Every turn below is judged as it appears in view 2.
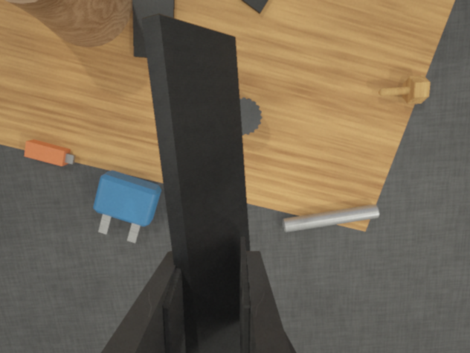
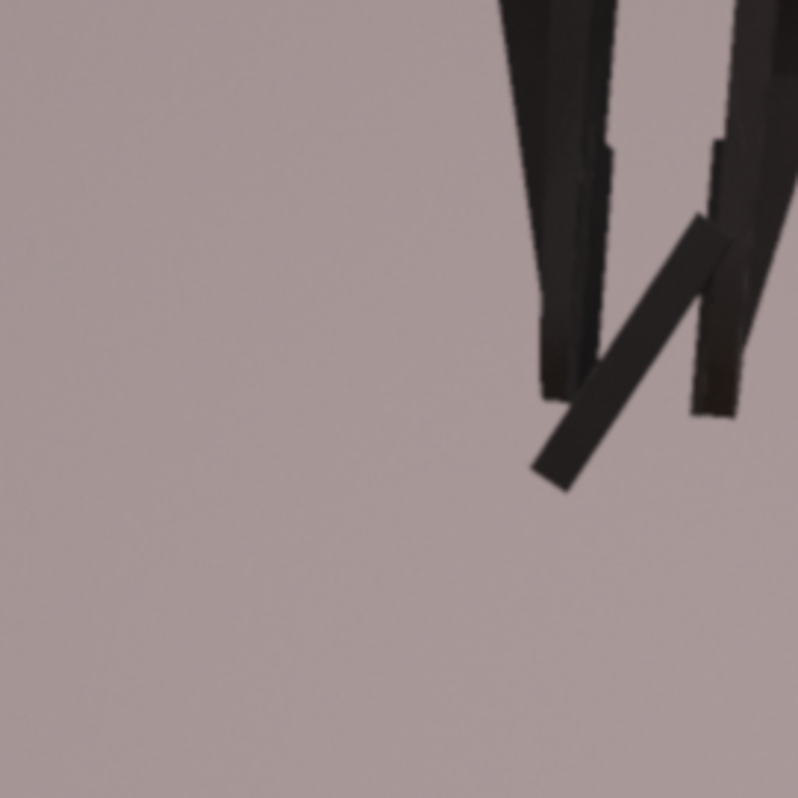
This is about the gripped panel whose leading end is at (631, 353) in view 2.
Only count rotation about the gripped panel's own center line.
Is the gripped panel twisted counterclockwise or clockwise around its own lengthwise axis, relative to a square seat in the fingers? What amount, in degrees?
Clockwise, 29 degrees
